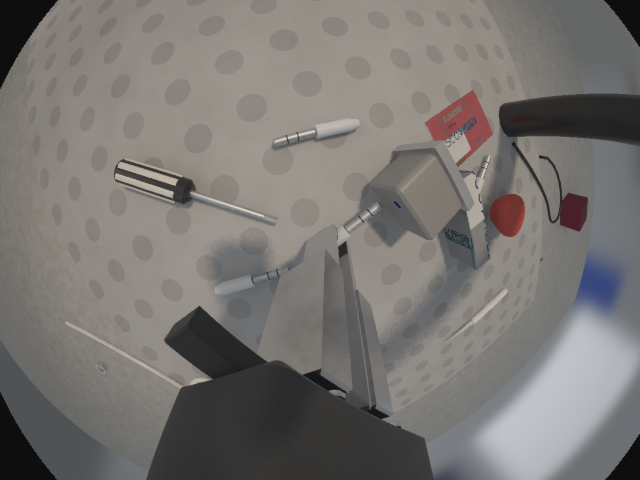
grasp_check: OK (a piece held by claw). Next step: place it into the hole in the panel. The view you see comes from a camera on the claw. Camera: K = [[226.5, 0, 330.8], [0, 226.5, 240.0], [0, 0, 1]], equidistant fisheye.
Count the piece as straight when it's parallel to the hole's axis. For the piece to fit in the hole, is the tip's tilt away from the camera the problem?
No
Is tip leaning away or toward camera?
toward
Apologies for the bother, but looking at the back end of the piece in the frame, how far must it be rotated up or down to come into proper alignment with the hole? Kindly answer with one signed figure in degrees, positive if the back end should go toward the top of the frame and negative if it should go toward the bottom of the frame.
-5°
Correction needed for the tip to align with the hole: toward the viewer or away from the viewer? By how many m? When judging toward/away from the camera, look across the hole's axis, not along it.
Hard to tell from this view: somewhere between 0.0170 m toward and 0.0070 m toward. A closer look or another angle would help.
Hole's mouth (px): [397, 204]
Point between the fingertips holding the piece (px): [328, 242]
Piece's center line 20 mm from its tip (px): [357, 222]
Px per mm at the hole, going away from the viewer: 0.4
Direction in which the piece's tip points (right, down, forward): [0.77, -0.62, -0.13]
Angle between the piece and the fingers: 82°
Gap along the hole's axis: 0.0051 m
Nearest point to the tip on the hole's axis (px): [392, 210]
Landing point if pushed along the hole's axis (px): [385, 199]
